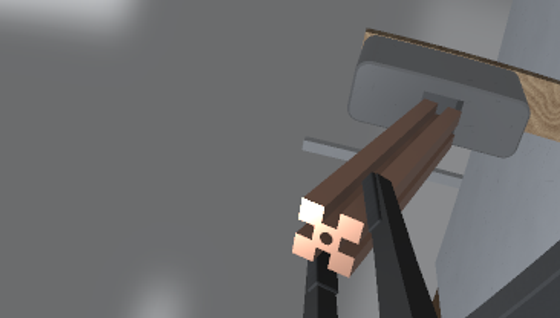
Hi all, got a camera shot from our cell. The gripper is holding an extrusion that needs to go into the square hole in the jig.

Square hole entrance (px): (438, 114)
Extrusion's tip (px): (437, 123)
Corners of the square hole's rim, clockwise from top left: (423, 90), (464, 101), (452, 136), (413, 126)
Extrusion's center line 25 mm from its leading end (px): (424, 136)
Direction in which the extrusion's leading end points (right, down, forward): [0.45, -0.40, 0.80]
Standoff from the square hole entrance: 7 mm
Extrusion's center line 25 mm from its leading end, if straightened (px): (438, 147)
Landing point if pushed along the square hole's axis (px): (437, 117)
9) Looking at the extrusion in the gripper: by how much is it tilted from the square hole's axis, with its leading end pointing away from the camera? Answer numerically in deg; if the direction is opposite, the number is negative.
11.8
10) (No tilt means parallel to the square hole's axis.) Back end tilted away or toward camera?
toward
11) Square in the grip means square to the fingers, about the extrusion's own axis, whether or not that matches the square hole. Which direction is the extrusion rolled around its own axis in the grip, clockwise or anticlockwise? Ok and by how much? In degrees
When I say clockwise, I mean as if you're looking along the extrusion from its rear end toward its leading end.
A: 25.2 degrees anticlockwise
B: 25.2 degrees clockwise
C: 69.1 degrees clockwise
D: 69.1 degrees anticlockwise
A
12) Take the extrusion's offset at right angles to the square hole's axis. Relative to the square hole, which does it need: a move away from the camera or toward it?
toward
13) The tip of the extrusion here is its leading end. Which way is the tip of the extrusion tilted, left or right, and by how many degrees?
Right, 14.4 degrees
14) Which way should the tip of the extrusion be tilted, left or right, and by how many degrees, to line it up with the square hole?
Left, 14.4 degrees
